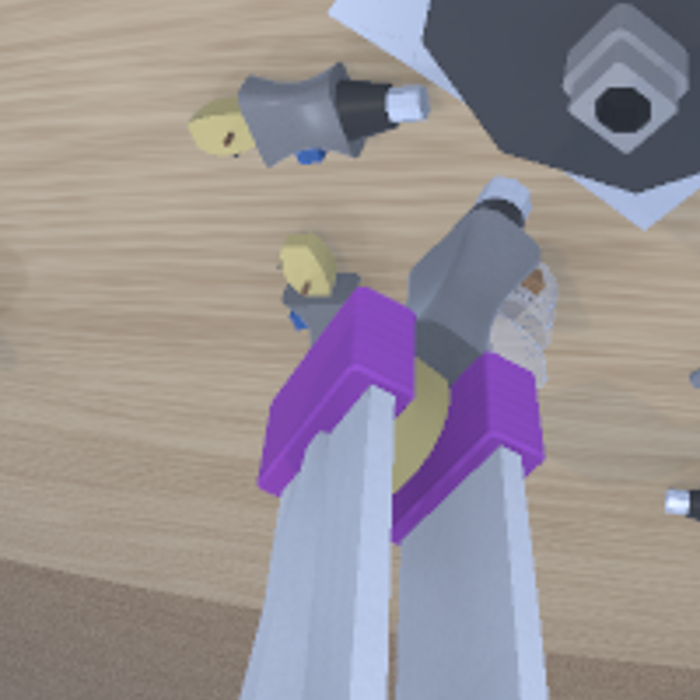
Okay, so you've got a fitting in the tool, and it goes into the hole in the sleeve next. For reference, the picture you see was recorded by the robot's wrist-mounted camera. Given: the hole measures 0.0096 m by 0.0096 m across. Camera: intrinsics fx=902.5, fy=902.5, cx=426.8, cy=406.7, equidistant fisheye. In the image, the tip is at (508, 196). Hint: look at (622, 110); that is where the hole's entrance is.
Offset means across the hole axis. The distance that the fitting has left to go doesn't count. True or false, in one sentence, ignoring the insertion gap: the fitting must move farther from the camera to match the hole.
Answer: False, it must not move farther from the camera.
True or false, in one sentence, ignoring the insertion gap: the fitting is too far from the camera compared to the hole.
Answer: True, it is too far from the camera.
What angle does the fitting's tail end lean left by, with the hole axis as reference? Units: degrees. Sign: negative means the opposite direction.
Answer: +8.0
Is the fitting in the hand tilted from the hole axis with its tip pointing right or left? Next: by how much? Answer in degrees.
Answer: 8.0° right
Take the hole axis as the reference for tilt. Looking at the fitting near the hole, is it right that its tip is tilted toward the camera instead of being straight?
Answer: No
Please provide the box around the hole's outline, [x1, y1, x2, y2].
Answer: [596, 88, 649, 131]
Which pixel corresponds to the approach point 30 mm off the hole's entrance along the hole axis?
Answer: (612, 211)
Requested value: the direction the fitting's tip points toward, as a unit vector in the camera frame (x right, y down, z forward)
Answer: [0.35, -0.72, 0.60]
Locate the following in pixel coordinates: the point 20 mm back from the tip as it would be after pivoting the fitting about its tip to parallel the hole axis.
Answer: (488, 276)
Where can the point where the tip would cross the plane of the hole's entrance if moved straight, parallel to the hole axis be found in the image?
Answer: (526, 121)
